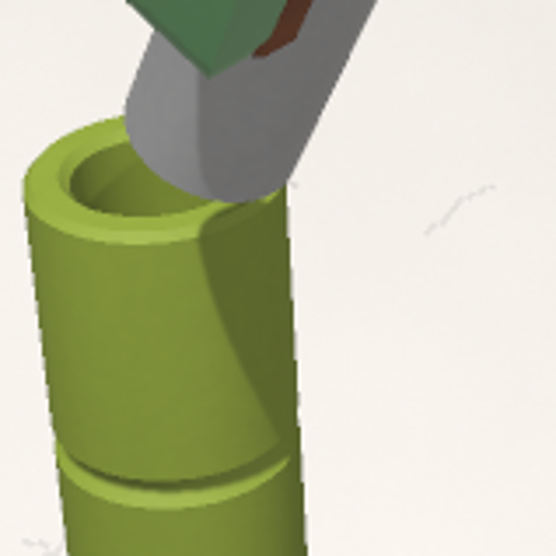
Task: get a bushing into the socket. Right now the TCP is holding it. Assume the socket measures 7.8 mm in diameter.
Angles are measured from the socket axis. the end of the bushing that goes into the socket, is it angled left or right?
left
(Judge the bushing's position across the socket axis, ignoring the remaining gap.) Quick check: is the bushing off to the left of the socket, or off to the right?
It's off to the right.
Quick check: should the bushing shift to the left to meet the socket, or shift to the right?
It should shift to the left.
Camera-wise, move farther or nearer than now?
Farther
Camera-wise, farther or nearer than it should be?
Nearer
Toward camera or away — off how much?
11 mm toward the camera.
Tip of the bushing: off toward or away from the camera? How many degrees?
Away, 20°
